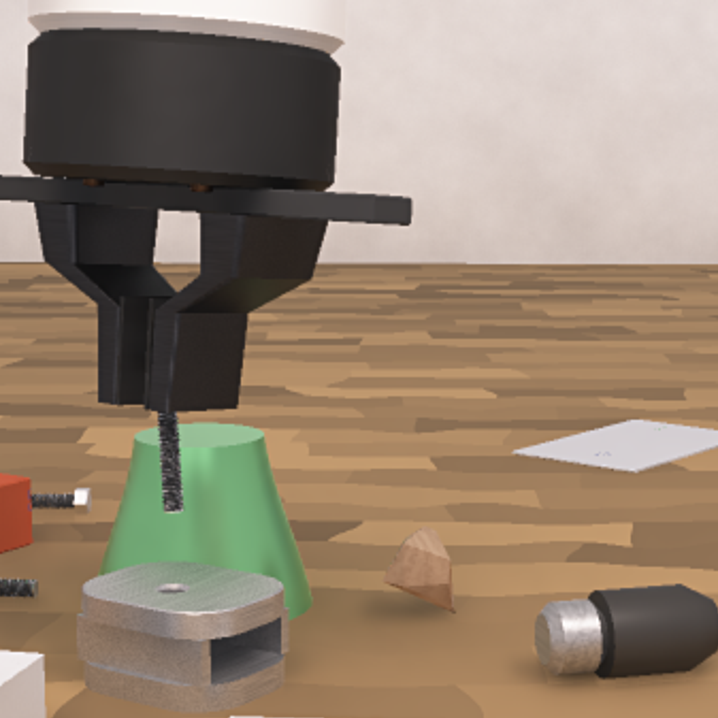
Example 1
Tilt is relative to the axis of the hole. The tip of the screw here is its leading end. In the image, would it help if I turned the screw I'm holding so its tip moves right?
No

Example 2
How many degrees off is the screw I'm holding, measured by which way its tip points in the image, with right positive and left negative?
3°

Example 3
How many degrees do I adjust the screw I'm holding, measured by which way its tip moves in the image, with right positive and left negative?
-3°
